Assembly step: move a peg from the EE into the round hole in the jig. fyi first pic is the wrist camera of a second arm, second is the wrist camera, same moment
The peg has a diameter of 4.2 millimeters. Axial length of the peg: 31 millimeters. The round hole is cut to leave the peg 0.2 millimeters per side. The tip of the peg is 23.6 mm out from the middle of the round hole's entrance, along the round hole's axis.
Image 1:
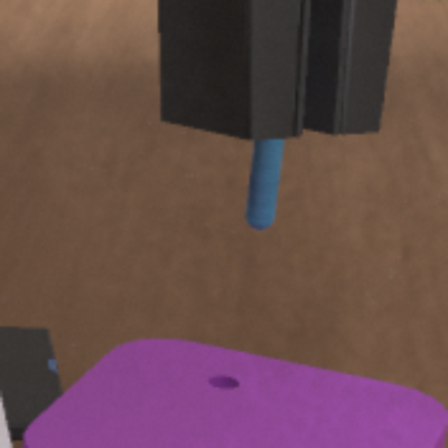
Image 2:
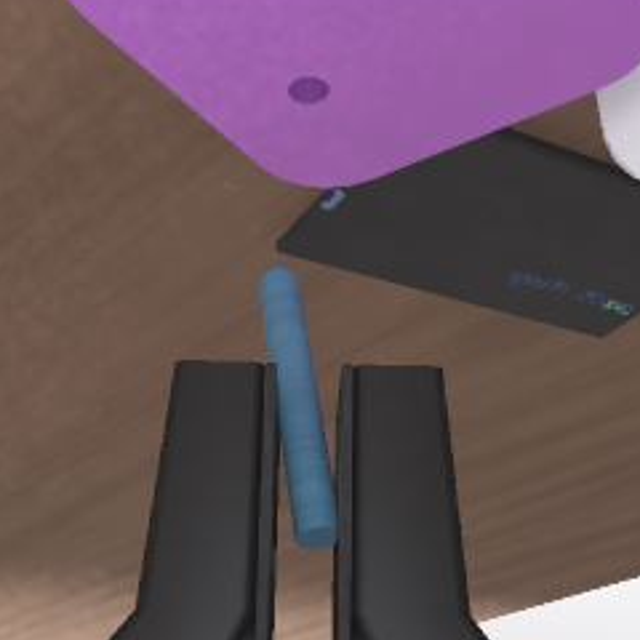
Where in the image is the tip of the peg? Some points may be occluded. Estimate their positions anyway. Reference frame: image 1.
(258, 227)
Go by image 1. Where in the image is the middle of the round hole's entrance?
(223, 382)
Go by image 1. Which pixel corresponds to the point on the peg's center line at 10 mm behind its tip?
(265, 166)
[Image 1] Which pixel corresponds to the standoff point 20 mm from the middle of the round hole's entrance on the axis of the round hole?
(236, 255)
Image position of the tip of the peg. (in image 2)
(276, 271)
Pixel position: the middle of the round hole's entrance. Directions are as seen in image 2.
(308, 90)
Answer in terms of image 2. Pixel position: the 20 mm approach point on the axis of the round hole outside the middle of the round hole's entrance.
(314, 238)
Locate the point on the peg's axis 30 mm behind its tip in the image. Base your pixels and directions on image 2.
(316, 525)
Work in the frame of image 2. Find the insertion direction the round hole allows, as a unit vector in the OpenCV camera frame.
[-0.04, -0.89, 0.46]
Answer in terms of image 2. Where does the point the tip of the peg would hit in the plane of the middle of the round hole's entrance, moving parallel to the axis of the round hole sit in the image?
(273, 94)
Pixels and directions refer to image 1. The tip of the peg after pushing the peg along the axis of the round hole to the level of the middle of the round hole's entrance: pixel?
(242, 376)
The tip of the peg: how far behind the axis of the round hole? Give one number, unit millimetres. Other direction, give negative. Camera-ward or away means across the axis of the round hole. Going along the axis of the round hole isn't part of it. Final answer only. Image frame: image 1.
3
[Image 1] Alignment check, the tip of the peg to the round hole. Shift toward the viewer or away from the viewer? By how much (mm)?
toward, 3 mm
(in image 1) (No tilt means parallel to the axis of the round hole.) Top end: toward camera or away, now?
toward
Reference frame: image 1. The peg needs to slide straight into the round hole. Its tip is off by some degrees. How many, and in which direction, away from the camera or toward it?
10 degrees, away from the camera.
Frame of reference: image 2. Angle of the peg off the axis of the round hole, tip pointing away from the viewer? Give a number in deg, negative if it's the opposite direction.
8
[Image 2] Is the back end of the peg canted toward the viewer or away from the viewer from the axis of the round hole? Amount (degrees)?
toward, 8°
